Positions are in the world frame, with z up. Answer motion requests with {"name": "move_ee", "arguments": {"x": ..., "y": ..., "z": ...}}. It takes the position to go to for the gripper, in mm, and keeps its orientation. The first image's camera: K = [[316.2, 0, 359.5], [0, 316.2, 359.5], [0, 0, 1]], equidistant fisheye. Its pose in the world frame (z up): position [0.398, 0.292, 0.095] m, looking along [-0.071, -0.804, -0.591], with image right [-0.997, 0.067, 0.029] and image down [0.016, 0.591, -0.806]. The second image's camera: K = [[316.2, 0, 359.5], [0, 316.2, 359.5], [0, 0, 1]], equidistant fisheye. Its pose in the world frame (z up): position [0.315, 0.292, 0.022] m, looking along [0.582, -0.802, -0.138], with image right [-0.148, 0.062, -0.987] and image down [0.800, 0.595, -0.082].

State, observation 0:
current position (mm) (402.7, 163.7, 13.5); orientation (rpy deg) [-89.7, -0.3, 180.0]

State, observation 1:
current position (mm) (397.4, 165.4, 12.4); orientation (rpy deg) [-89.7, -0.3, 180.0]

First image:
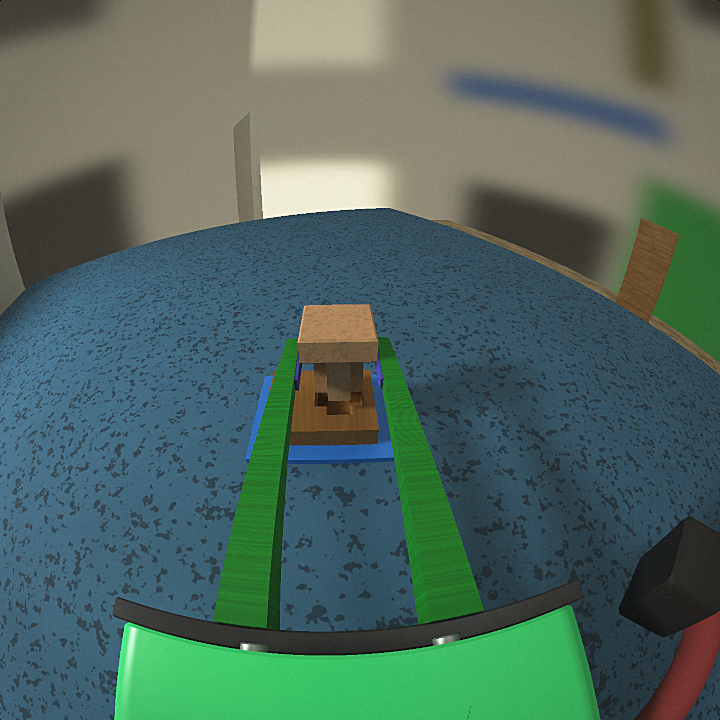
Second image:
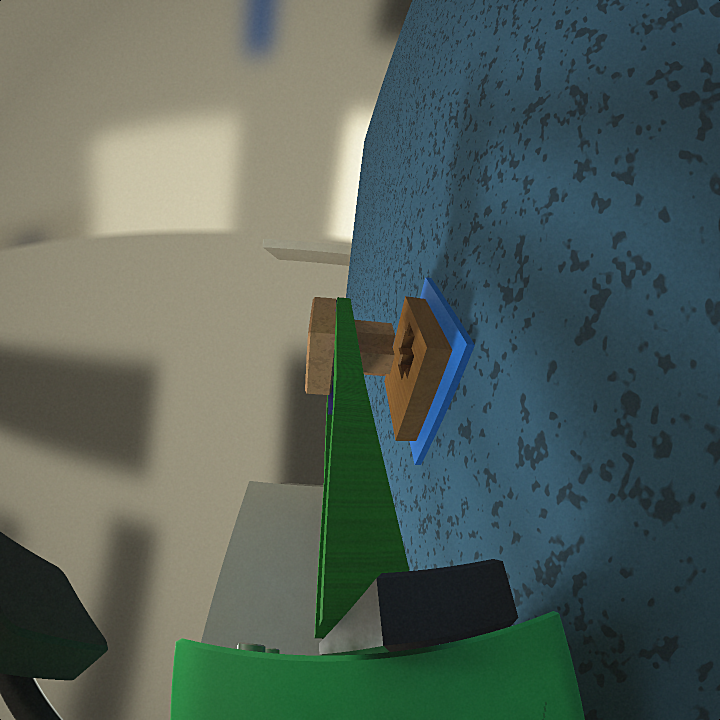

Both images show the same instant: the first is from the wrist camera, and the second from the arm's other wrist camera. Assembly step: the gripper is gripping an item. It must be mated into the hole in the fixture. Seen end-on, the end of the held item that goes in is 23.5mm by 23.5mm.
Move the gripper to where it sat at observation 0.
{"name": "move_ee", "arguments": {"x": 402.7, "y": 163.7, "z": 13.5}}
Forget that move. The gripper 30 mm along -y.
{"name": "move_ee", "arguments": {"x": 397.4, "y": 135.4, "z": 12.4}}
